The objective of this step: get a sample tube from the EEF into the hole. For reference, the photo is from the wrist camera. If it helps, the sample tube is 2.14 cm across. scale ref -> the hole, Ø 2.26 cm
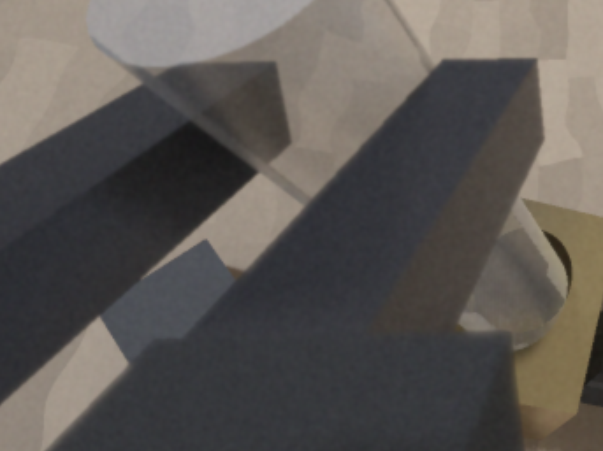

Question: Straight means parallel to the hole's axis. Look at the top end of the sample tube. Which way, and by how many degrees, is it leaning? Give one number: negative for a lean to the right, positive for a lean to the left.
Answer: +20°
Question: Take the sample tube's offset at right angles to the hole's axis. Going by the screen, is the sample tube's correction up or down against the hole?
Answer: The correction is up on the screen.
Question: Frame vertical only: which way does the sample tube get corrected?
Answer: Toward the top
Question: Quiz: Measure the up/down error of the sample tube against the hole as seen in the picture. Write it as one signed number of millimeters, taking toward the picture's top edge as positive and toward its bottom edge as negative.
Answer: -5 mm
